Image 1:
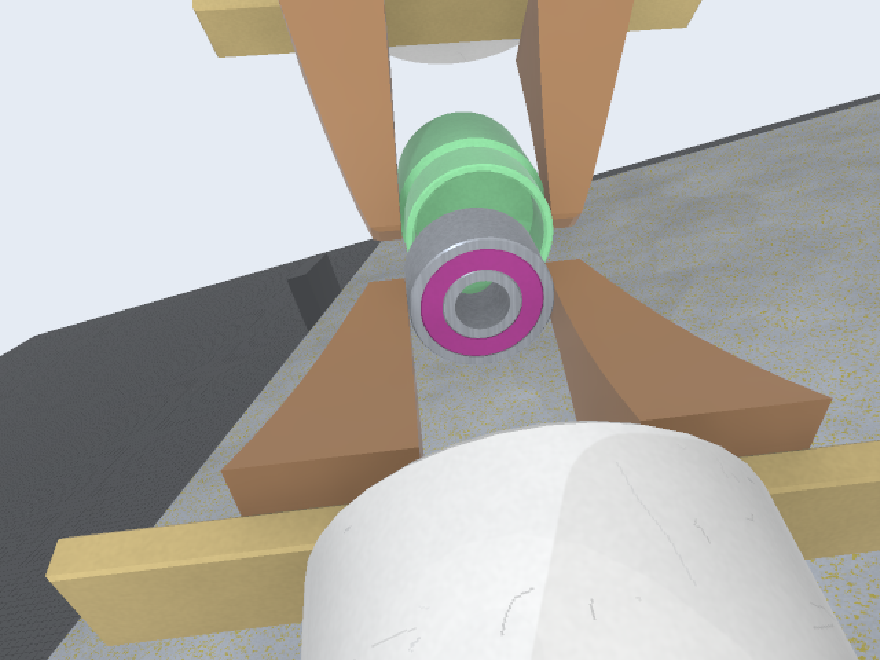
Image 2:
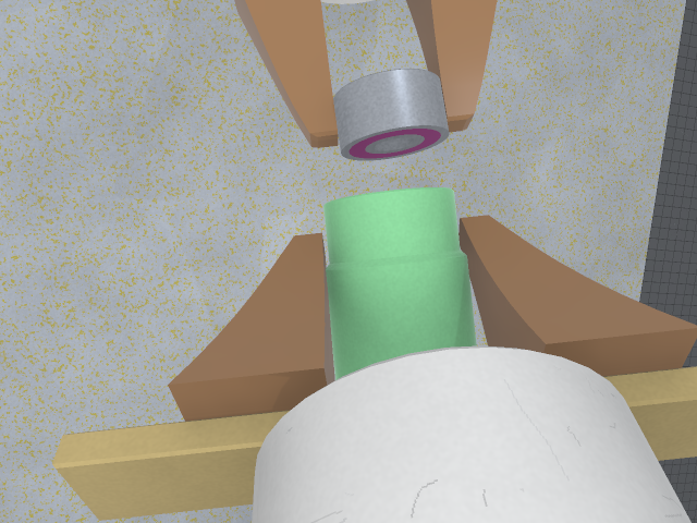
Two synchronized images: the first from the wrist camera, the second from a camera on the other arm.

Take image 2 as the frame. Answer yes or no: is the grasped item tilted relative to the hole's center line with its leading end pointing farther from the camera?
no
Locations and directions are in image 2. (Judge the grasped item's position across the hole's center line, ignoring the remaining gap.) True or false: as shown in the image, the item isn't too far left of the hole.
True
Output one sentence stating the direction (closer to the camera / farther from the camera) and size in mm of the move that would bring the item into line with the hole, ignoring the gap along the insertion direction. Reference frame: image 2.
Move it 2 mm closer to the camera.
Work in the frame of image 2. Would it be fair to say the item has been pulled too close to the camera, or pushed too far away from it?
pushed
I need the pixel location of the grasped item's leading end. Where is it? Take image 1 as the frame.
[471, 271]
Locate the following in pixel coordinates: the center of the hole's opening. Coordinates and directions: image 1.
[480, 237]
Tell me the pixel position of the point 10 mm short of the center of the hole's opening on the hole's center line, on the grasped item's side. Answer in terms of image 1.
[485, 255]
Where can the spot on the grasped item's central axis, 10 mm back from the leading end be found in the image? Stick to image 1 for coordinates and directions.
[479, 296]
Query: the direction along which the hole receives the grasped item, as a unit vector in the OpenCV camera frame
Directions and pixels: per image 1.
[-0.06, -0.48, 0.87]
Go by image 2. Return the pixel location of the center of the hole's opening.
[387, 197]
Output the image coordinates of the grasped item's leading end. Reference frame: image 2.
[394, 144]
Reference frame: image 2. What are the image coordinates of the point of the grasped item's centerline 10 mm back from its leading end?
[388, 105]
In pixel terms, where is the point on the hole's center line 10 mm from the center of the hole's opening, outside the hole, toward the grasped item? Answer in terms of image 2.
[383, 156]
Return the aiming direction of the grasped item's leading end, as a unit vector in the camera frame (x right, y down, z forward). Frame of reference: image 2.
[0.16, 0.99, -0.07]
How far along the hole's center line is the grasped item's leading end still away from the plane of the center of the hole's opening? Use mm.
13 mm
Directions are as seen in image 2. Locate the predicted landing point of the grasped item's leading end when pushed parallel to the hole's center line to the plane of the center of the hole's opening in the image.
[400, 197]
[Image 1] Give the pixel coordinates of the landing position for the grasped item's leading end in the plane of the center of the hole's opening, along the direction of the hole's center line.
[465, 246]
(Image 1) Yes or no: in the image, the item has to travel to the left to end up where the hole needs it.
No
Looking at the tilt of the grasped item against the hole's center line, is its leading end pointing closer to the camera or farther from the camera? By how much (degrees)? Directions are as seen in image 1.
5 degrees closer
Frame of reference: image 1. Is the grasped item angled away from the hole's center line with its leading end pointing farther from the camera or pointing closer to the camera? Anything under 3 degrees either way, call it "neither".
closer
